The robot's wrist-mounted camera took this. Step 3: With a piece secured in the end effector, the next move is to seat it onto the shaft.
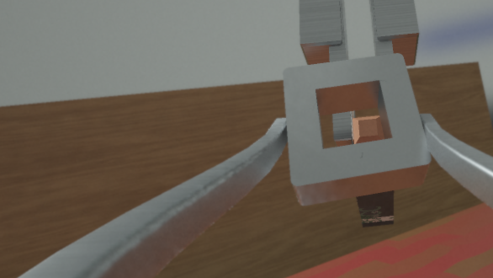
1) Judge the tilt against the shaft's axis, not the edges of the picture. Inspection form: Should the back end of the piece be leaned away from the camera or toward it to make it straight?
The back end should be leaned 2° toward the camera.
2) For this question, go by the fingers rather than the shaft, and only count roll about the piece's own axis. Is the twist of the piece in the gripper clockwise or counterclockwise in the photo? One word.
counterclockwise
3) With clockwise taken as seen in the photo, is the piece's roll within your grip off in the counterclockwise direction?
Yes
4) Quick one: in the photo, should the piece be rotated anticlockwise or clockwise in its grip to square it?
It should be rotated clockwise in its grip.
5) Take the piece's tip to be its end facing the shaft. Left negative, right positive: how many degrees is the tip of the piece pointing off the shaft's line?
-4°
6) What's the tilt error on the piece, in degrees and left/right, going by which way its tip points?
4° left
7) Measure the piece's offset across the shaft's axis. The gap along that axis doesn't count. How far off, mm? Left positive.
5.0 mm
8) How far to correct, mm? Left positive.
-5.0 mm
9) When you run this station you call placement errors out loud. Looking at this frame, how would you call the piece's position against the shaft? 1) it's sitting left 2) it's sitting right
1
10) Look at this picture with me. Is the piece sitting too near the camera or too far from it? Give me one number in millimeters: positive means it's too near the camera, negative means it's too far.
+8.0 mm
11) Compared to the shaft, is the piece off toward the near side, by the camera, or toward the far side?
Toward the near side, 8.0 mm.
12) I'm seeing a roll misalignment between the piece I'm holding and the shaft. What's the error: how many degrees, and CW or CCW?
5° CCW
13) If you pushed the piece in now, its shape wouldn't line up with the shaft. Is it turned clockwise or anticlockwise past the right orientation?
It's turned anticlockwise past it.
